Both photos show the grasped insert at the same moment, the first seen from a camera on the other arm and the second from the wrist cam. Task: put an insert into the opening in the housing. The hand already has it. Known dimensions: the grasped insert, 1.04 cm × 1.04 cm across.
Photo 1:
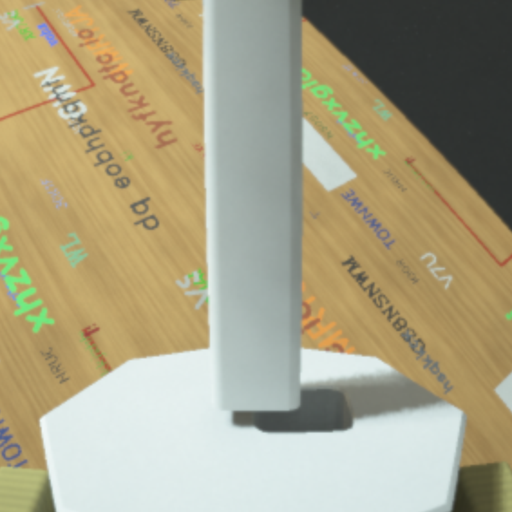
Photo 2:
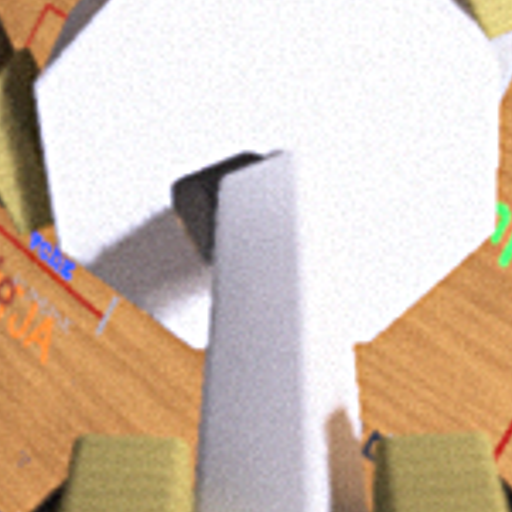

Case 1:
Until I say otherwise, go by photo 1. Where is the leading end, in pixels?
[256, 390]
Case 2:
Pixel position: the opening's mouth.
[302, 407]
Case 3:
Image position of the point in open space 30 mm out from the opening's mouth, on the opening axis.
[305, 167]
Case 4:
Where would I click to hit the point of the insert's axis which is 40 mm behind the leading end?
[253, 56]
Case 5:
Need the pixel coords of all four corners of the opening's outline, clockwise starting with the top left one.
[255, 388], [342, 386], [356, 429], [255, 432]
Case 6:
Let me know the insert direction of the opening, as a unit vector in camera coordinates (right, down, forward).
[0.01, 0.98, 0.18]
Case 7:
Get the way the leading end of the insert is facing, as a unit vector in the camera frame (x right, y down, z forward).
[0.01, 0.98, 0.18]
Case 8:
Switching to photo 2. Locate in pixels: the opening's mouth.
[232, 209]
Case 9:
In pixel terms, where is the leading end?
[279, 201]
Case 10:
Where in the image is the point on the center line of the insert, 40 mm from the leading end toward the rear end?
[281, 447]
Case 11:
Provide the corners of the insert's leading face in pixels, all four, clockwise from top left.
[215, 179], [304, 144], [343, 221], [256, 255]
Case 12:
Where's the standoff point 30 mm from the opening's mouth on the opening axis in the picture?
[221, 375]
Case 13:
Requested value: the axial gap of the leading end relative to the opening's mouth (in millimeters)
2.6 mm
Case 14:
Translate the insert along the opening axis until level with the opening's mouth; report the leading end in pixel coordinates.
[279, 189]
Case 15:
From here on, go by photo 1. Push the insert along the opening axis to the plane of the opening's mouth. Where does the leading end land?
[256, 408]
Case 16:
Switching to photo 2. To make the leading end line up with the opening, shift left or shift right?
Left
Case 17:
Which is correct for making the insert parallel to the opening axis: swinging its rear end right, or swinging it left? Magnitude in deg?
0°
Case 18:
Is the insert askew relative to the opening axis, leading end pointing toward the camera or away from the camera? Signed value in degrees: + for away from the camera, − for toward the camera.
0
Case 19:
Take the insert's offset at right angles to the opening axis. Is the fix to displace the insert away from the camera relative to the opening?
Yes
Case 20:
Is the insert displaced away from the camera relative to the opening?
No
